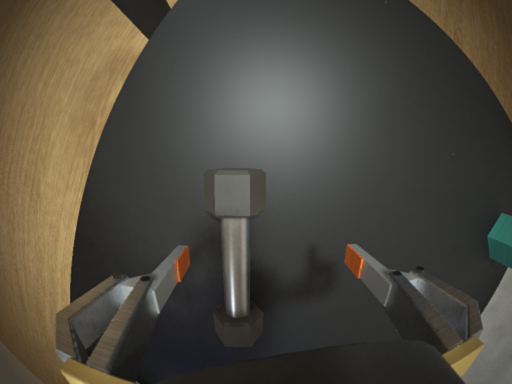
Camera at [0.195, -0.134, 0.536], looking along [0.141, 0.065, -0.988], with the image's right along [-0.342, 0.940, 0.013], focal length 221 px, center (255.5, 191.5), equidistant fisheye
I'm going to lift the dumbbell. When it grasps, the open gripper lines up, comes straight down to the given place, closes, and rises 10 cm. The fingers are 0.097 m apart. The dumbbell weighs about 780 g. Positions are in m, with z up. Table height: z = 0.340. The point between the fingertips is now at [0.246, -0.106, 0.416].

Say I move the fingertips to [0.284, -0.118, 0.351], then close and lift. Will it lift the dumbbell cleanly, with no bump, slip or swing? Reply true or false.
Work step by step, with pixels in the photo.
Open fingertips: [186, 254] and [289, 255]
Their height above the table: 0.011 m
Way in: clear.
The fingers overlap it by 0.023 m from their tips.
Width at the pads: 0.023 m
Once gripped, the pads press on it head-on.
Weight: about 780 g
Center of mass: [236, 266], 0.005 m horizontally from the middle of where it's gripped
The pads can hold that.
Answer: true
